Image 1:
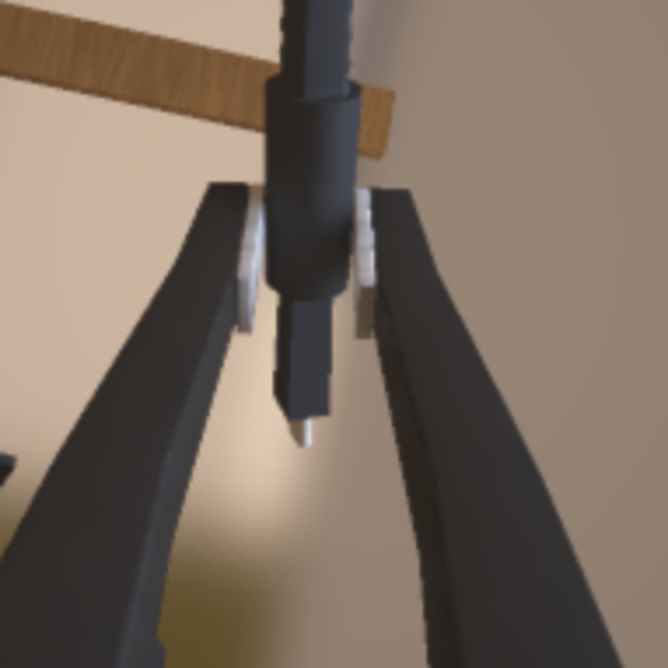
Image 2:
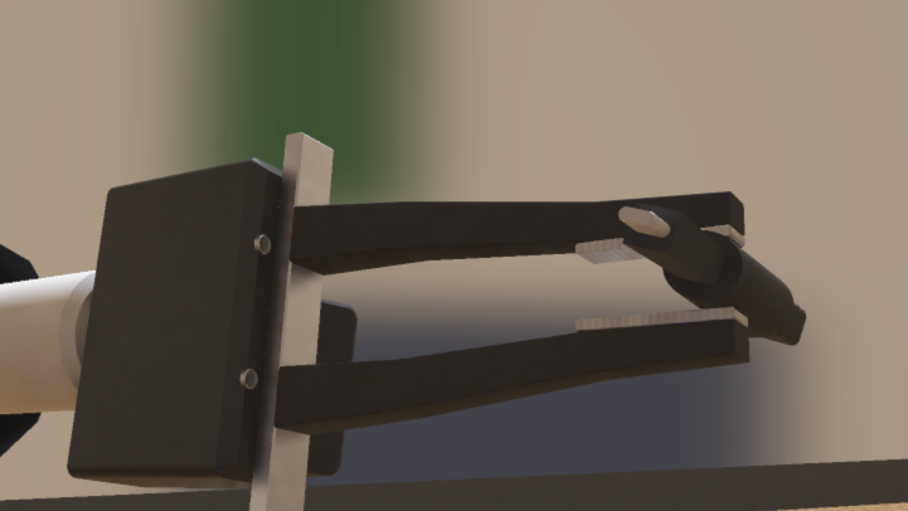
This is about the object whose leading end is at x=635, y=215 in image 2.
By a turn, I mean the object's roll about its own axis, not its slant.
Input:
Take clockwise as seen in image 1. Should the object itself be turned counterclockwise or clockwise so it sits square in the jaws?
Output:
Clockwise
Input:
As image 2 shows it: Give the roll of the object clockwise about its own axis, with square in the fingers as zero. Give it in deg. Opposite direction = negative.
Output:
19
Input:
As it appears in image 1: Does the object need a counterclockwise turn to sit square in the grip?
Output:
No
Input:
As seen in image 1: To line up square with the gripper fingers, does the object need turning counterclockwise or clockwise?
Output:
Clockwise
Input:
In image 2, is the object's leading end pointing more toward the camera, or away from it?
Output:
Toward
